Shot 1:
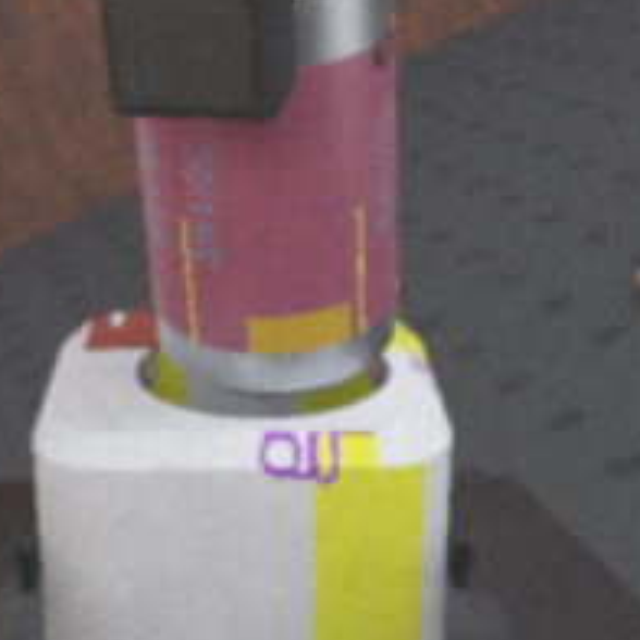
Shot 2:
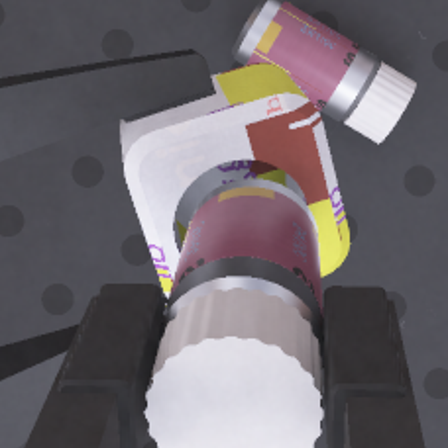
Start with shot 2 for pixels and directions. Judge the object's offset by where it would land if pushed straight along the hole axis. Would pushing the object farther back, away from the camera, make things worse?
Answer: Yes
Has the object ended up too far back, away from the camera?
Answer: Yes
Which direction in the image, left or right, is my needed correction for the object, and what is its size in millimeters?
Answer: Left, 1.2 mm
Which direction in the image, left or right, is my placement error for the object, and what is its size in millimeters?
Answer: Right, 1.2 mm
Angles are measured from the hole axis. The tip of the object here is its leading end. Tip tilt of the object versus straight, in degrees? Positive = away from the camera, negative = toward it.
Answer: +4.4°
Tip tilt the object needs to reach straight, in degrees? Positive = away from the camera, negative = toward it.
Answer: -4.4°
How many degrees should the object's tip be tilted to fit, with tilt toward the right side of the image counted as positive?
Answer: -11.6°
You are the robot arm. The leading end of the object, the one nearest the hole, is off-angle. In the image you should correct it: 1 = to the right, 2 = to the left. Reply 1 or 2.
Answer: 2
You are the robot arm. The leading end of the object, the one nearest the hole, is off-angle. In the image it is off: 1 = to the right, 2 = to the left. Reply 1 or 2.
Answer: 1
